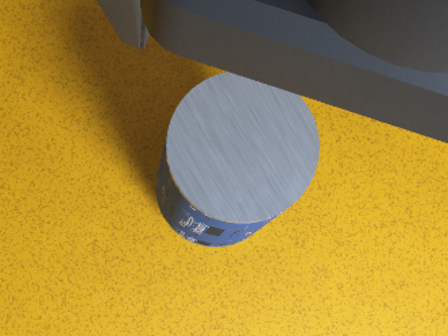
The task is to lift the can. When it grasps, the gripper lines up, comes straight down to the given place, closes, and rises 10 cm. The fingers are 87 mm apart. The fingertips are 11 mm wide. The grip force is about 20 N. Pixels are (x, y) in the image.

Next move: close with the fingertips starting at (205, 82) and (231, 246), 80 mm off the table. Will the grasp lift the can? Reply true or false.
true
